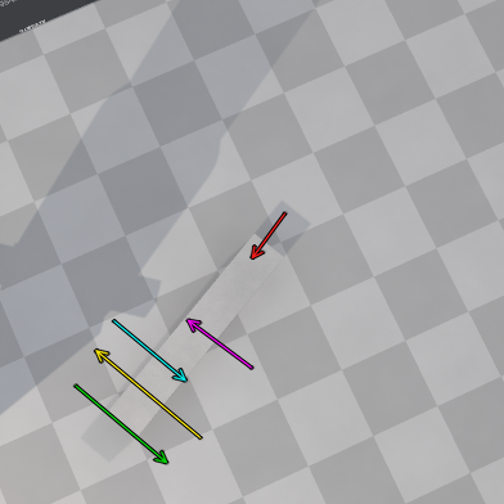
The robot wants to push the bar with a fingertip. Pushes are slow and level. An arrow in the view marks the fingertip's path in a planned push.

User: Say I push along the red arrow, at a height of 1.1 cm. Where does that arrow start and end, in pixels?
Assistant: From [284, 213] to [252, 257]

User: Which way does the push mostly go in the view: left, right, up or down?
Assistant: down

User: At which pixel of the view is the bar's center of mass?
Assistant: [195, 334]

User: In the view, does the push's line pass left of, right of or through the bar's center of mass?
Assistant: Through it

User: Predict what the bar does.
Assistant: It slides along with almost no turn.
